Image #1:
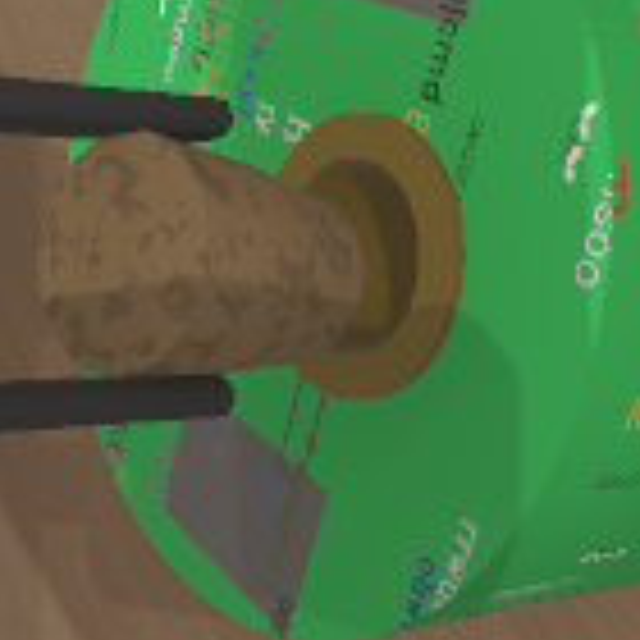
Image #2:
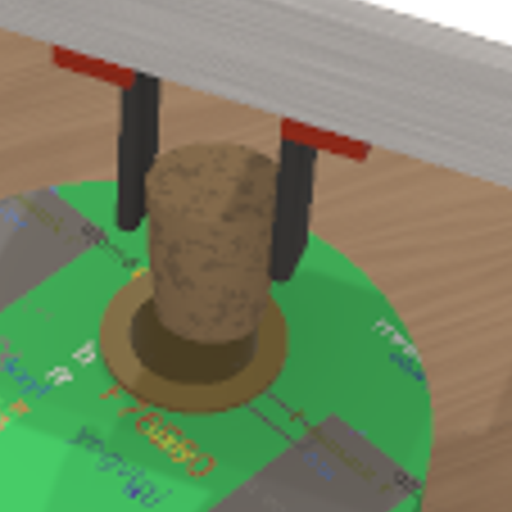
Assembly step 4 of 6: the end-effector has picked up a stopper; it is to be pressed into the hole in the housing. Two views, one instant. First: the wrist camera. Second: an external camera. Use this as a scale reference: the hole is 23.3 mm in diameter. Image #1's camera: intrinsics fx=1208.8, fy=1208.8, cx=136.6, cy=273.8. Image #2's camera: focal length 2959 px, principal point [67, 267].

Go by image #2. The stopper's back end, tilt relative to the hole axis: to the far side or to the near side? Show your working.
Leading end at [210, 309]
20 mm back along its center line: [214, 216]
If it were straight, that would be at [215, 233]
The difference has a component of 19.3 px to the far side
At about 4.34 px/mm, that's 19.3 / 4.34 = 4.4 mm
Its back end leans asin(4.4 / 20) = 13° that way, so its leading end points to the near side
Answer: far side

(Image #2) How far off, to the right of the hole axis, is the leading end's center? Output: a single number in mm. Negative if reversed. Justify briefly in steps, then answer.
Leading end at [210, 309], hole at [194, 334]
Gap along the axis ≈ 8.3 mm
Pushed straight in, it lands at [208, 339]
Its miss has a component of 14.2 px right
Scale that way ≈ 5.61 px/mm
Offset = 14.2 / 5.61 = 2.5 mm
Answer: 2.5

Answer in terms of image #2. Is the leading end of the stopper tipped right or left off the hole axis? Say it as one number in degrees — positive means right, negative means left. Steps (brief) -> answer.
Leading end at [210, 309]
20 mm back along its center line: [214, 216]
If it were straight, that would be at [215, 233]
The difference has a component of 2.2 px left
At about 5.83 px/mm, that's 2.2 / 5.83 = 0.4 mm
Its back end leans asin(0.4 / 20) = 1° that way, so its leading end points right
Answer: 1

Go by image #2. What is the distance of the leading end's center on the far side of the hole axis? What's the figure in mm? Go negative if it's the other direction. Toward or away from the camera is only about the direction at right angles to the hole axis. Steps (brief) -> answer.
Image #2: leading end at [210, 309], hole at [194, 334]
Image #1: leading end at [293, 278], hole at [347, 256]
Let g be the gap along the axis, d the offset away from image #2's camera, and s the offset to the right in image #2
s ≈ 2.5 mm
In image #2 it looks 4.8 mm out along the axis: 0.64 g + 0.77 d = 4.8
In image #1 it looks 6.0 mm out along the axis: 0.75 g - 0.62 d - 0.24 s = 6.0
Solving: g = 8.3 mm, d = -0.6 mm
Answer: -0.6
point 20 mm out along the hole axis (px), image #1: [207, 254]
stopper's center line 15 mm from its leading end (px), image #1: [202, 265]
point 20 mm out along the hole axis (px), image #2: [199, 261]
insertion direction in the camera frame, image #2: [-0.01, 0.65, 0.76]
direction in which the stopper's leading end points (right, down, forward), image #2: [-0.01, 0.81, 0.59]
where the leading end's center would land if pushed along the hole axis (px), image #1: [348, 278]

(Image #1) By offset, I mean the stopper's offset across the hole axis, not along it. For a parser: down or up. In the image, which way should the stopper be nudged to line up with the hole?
up

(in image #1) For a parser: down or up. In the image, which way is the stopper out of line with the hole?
down

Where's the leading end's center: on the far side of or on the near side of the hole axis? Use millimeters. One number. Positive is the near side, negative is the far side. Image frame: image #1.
0.2
